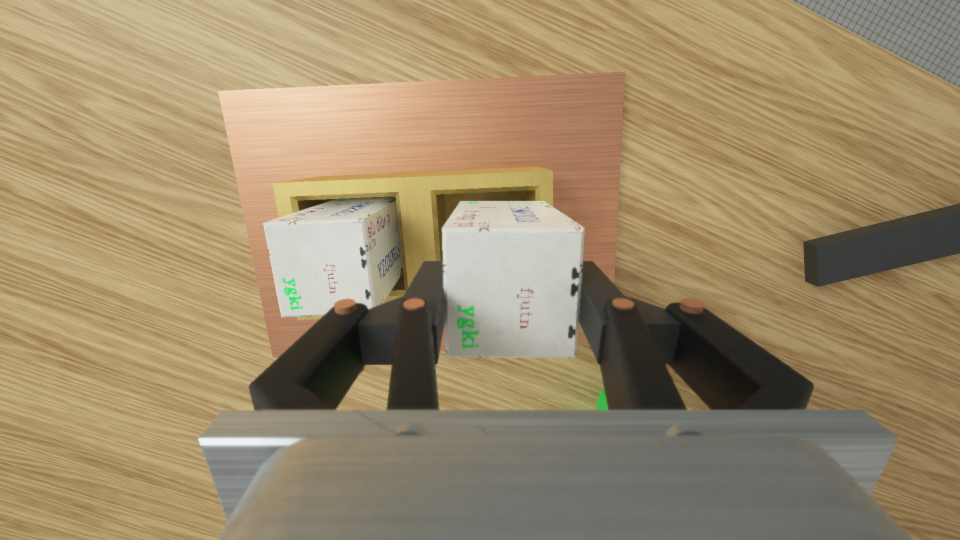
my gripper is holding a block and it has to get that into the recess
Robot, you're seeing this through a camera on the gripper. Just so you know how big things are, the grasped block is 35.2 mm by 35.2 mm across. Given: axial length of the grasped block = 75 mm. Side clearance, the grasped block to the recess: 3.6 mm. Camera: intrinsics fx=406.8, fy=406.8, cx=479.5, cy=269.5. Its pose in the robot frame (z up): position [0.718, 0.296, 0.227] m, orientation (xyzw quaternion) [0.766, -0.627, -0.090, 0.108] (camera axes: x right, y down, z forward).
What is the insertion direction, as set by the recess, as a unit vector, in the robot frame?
[0.00, 0.00, -1.00]
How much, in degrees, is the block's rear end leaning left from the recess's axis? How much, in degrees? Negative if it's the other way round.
1
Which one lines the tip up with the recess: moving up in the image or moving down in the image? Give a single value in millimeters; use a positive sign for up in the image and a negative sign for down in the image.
-0.3
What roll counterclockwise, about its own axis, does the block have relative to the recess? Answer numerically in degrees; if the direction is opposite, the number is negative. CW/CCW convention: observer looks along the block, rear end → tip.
-2
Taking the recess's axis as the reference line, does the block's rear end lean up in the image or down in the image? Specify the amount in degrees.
1 deg up
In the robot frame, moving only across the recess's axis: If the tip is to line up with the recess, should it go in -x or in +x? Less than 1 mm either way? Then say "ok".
-x
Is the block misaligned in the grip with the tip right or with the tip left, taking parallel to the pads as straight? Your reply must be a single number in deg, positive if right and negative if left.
1
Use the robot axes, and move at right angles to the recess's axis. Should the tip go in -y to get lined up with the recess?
no
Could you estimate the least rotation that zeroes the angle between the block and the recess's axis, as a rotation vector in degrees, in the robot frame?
[1, -1, 0]
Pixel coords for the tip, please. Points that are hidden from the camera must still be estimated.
(501, 241)
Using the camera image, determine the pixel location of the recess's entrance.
(487, 241)
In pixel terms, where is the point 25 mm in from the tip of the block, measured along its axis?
(504, 254)
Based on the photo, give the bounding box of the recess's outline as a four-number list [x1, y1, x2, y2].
[435, 190, 536, 289]
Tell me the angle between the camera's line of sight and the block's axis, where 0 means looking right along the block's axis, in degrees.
11
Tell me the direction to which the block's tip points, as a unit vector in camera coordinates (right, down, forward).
[0.02, -0.25, 0.97]
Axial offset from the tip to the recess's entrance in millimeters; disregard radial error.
Unclear when looking along the axis: about 0 to 12 mm. A side view would settle it.
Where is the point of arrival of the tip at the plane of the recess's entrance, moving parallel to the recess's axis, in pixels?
(501, 241)
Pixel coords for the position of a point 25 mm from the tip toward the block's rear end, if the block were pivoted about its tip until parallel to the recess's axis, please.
(504, 255)
